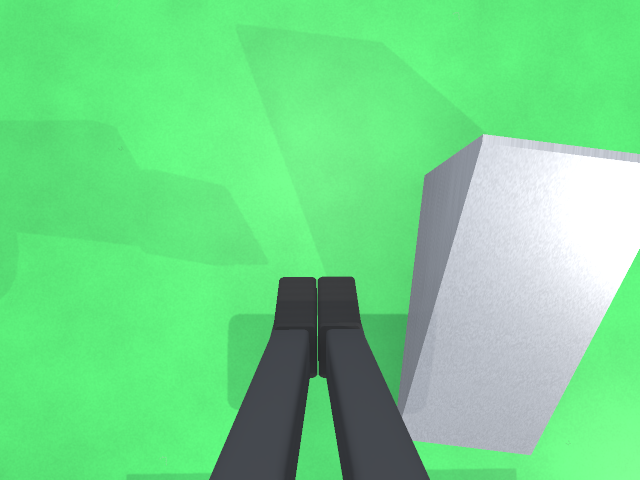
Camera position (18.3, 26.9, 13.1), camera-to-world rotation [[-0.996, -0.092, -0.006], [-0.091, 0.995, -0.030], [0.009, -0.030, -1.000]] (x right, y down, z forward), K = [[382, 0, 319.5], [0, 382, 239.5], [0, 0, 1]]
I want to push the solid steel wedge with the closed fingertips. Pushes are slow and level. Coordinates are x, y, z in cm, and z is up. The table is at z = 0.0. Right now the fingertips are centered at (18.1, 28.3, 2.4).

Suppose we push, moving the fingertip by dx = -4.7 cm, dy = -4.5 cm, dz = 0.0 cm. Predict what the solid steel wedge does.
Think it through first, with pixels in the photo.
The push goes from (317, 302) to (498, 158).
In the photo, it goes mostly right.
The center of mass is at (501, 276). Projected to the push's height, it's at (515, 278).
The push's line passes above the center of mass.
Pushing right, above the center of mass, turns it clockwise.
Answer: It slides, and turns clockwise by about 30° (seen from above).

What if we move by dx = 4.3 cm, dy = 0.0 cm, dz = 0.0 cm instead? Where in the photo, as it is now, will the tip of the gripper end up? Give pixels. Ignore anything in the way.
(163, 288)
